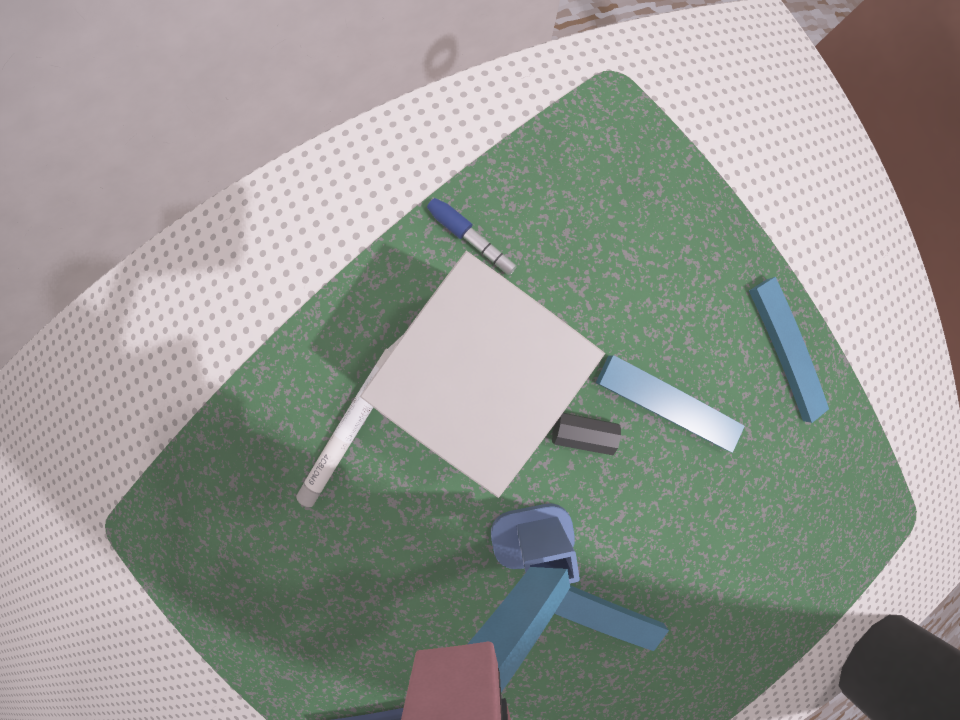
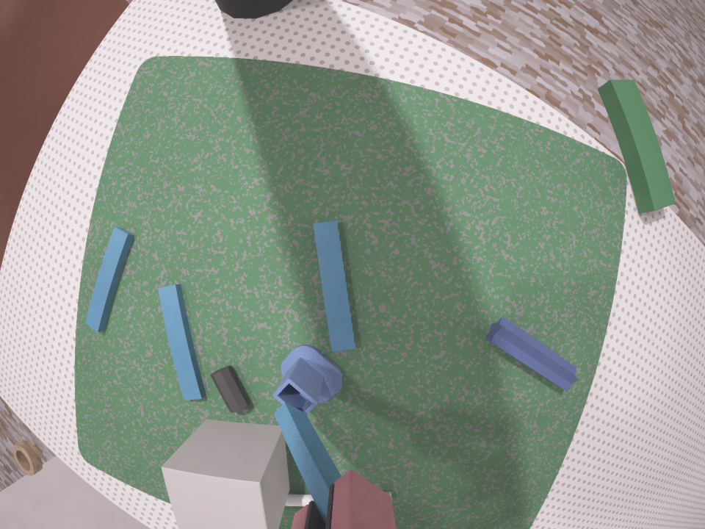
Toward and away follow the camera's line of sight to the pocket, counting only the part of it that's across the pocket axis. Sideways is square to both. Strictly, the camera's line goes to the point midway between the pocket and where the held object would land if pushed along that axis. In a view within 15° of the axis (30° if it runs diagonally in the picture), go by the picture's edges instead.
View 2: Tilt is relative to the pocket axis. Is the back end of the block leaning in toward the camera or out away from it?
away

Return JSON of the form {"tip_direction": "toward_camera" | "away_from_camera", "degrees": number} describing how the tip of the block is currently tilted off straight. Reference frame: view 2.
{"tip_direction": "toward_camera", "degrees": 6}

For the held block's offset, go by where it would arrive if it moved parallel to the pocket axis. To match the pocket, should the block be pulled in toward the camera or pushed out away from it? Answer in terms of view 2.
Pulled in

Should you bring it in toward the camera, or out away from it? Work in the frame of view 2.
In toward the camera

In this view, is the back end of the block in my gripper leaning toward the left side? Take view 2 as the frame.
No

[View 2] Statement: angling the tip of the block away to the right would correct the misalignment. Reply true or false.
true
